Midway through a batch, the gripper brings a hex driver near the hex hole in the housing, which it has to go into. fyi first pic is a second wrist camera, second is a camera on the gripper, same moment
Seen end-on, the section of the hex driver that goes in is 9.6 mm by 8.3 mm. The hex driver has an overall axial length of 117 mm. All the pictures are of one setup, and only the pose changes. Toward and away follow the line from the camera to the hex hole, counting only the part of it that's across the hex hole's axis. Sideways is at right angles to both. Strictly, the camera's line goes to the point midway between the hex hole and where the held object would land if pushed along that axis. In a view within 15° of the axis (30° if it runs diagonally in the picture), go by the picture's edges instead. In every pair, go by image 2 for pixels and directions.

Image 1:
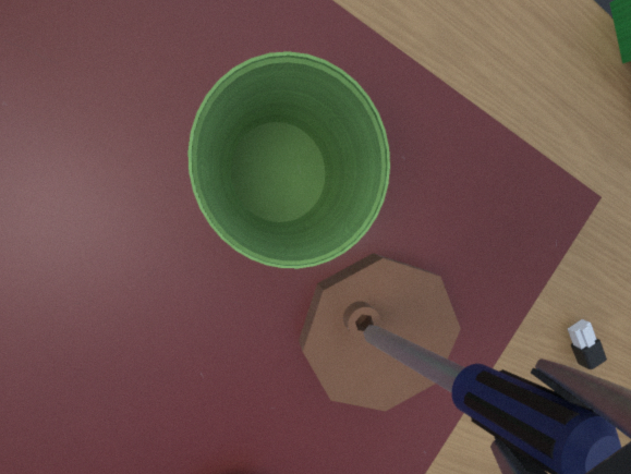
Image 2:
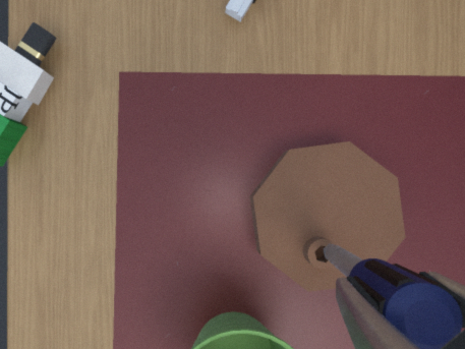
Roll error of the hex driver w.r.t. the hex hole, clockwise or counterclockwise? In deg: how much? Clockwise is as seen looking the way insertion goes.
2 deg clockwise
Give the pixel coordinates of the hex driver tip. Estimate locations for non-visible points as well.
[331, 251]
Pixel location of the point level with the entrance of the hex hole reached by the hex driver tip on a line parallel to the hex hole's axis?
[327, 249]
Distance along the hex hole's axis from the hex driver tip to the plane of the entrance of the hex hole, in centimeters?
0.7 cm

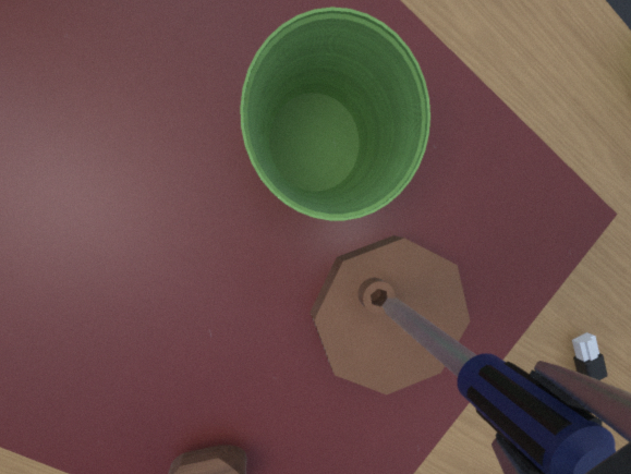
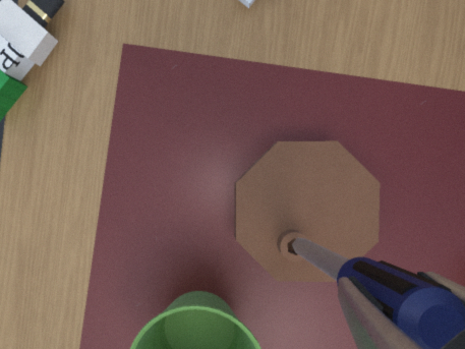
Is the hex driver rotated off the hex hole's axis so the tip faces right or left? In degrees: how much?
1 deg left
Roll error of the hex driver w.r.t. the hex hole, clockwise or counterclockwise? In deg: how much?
15 deg counterclockwise
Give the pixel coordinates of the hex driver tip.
[300, 245]
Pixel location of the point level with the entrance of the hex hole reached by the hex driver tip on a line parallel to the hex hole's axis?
[295, 241]
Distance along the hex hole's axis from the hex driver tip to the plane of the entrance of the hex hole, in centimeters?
1.1 cm

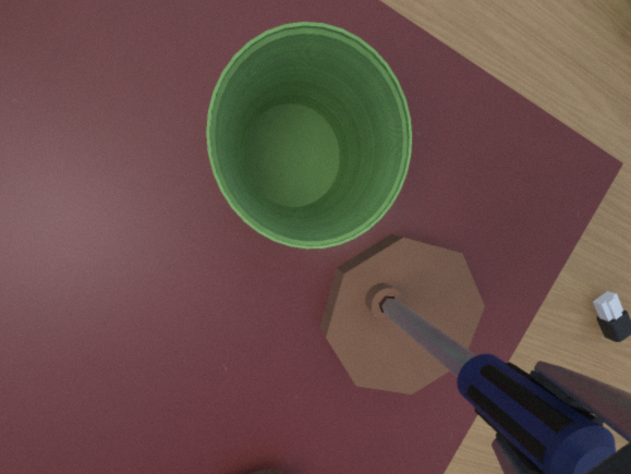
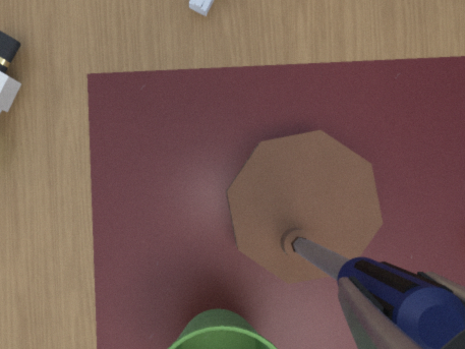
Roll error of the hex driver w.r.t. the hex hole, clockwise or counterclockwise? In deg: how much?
0 deg
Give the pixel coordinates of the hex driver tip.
[301, 245]
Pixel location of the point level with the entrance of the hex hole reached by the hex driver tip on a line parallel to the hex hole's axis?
[299, 244]
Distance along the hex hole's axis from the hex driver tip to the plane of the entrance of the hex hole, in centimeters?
0.3 cm
